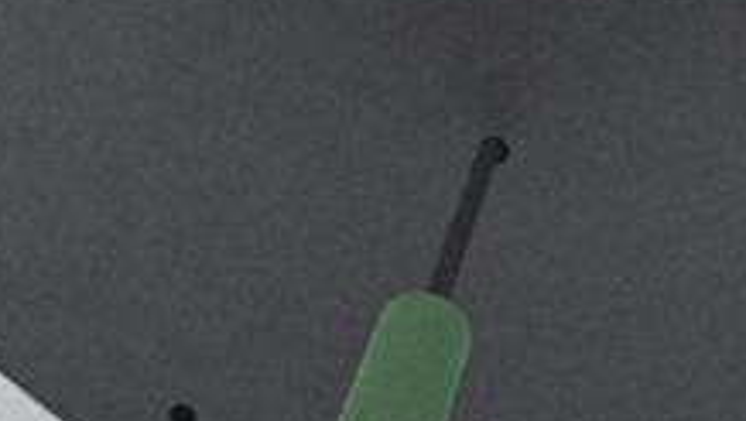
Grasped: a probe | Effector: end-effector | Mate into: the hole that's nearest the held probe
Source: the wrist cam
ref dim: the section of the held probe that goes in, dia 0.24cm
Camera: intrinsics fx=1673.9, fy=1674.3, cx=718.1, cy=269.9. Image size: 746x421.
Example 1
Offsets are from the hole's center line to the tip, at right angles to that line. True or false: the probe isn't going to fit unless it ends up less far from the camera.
False
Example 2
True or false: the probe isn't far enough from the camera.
True
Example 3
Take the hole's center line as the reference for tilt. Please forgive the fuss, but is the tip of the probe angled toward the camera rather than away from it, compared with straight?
Yes
